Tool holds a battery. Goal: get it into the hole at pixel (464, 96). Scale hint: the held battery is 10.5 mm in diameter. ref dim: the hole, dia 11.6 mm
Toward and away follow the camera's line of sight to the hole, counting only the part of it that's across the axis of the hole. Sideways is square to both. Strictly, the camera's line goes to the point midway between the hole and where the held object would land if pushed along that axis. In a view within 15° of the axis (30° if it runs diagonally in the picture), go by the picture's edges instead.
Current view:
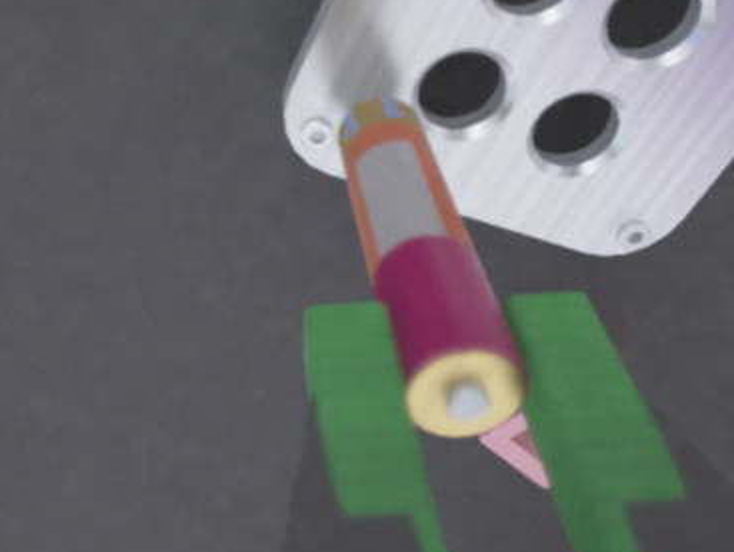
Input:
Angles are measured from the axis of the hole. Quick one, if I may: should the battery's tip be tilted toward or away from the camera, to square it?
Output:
Toward
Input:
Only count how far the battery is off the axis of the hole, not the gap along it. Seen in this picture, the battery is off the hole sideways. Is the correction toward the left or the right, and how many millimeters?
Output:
Toward the right, 11 mm
